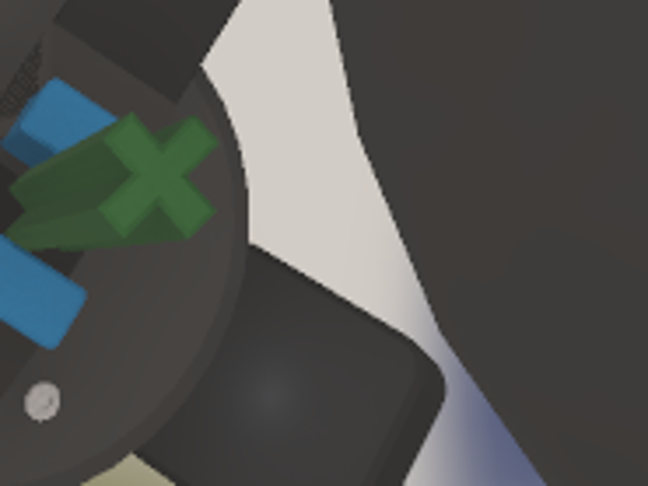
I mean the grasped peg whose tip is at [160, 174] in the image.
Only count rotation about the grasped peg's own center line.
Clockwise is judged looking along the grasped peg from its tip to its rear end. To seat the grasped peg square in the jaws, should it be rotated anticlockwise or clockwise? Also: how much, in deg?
anticlockwise, 15°
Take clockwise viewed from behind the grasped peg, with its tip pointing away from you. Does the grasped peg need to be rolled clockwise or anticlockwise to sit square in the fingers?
clockwise
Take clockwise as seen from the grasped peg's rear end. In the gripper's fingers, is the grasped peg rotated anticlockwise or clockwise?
anticlockwise
